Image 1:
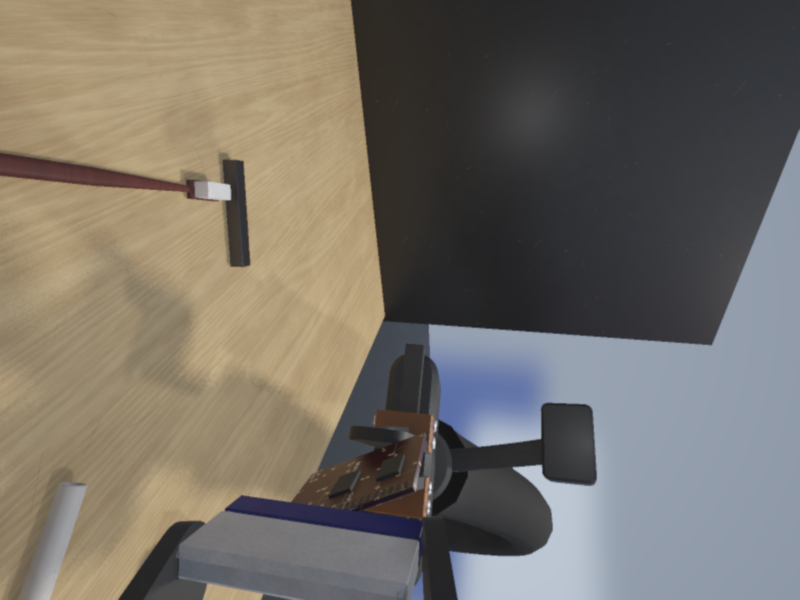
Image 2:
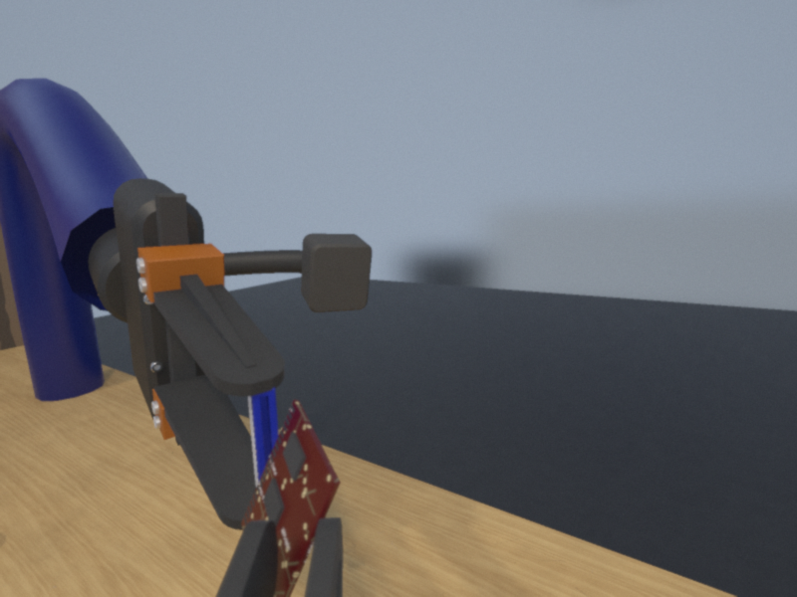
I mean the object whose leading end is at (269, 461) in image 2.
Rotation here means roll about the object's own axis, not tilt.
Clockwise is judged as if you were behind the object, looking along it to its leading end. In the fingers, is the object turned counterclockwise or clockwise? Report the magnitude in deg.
clockwise, 26.5°
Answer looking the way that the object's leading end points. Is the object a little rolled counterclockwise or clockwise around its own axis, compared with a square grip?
clockwise
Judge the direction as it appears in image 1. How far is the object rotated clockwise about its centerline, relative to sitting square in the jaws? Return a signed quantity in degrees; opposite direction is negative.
-26.5
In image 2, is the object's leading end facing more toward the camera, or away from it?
away
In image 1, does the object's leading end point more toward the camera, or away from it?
toward
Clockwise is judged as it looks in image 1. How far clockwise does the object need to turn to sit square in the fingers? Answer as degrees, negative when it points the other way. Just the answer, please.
26.5
